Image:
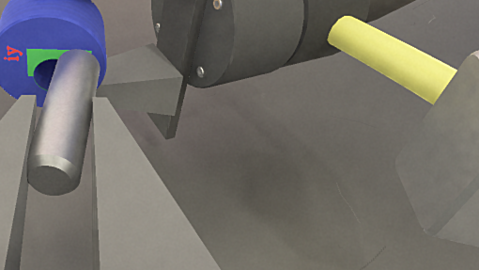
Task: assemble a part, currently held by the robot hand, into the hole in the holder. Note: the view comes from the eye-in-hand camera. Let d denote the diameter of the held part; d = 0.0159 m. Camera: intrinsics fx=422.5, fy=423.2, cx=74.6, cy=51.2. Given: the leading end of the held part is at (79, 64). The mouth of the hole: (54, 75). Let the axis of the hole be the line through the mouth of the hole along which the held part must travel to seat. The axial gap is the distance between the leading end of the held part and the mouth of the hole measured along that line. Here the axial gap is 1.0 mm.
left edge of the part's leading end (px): (63, 62)
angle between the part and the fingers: 8°
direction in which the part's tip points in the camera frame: [0.15, -0.55, 0.82]
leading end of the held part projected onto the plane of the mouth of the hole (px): (79, 62)
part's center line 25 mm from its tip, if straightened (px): (78, 111)
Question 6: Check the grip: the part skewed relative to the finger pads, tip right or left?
right
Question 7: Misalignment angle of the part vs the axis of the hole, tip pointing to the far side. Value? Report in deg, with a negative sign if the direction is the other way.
1
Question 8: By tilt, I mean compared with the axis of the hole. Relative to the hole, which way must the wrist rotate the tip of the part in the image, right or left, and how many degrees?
Left, 8 degrees
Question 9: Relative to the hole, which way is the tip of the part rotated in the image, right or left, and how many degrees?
Right, 8 degrees
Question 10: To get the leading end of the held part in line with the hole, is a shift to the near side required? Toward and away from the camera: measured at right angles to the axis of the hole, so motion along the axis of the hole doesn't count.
no
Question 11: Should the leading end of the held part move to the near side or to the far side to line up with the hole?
far side
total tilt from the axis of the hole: 8°
